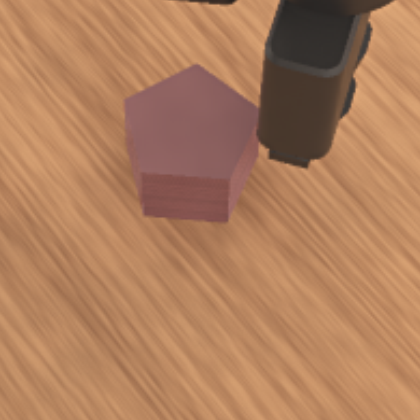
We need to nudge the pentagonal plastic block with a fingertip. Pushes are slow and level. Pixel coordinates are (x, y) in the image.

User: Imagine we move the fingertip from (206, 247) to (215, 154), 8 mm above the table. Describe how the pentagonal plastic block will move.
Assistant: It slides, and turns counterclockwise by about 35° (seen from above).
